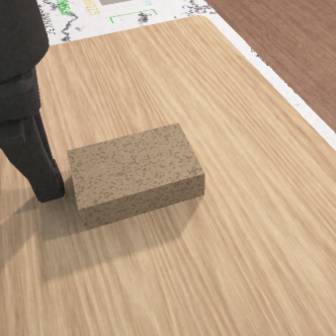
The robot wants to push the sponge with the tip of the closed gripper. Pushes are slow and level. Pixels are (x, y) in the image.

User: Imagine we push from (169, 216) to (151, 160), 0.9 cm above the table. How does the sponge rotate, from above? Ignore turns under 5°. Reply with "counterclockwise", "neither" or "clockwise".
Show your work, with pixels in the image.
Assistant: In the image, it goes mostly up.
The center of mass is at (135, 172). Projected to the push's height, it's at (136, 176).
The push's line passes right of the center of mass.
Pushing up, right of the center of mass, turns it counterclockwise.
Answer: counterclockwise
